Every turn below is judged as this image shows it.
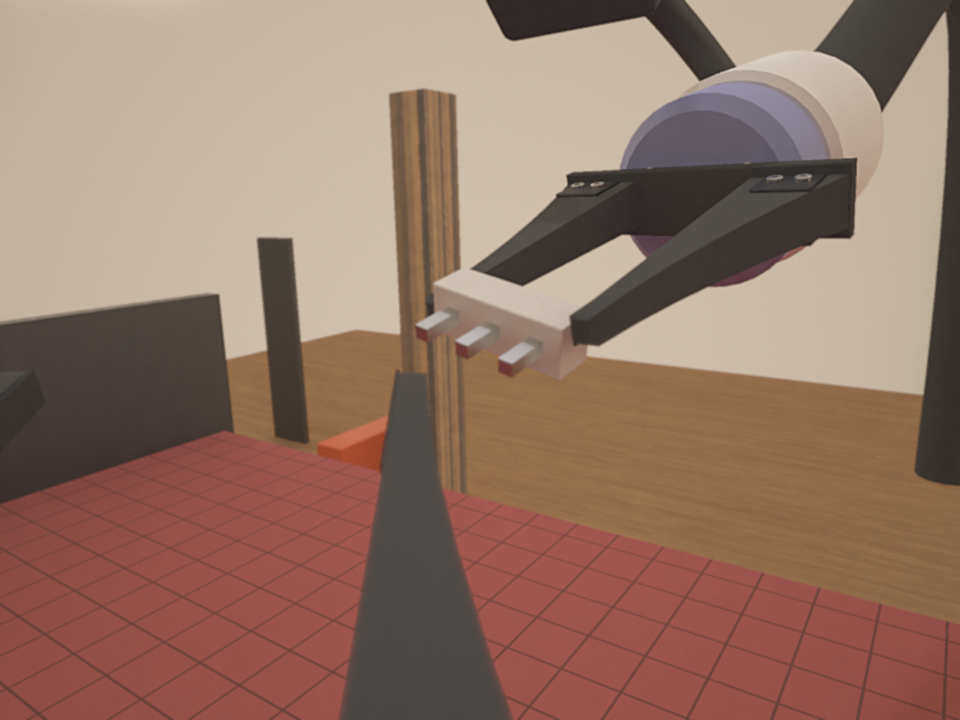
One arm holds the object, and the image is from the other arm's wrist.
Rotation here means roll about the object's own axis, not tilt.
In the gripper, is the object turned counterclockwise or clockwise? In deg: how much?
13° clockwise
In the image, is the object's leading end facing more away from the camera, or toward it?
Toward
